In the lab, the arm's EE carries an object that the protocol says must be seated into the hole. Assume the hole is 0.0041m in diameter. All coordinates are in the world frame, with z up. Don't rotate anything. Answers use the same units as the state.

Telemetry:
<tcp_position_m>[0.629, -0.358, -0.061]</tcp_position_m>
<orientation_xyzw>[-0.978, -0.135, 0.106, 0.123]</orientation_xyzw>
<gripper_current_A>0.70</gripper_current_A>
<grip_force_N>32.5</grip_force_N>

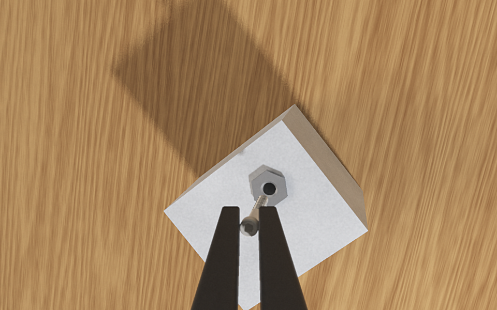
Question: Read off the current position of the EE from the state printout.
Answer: [0.629, -0.358, -0.061]
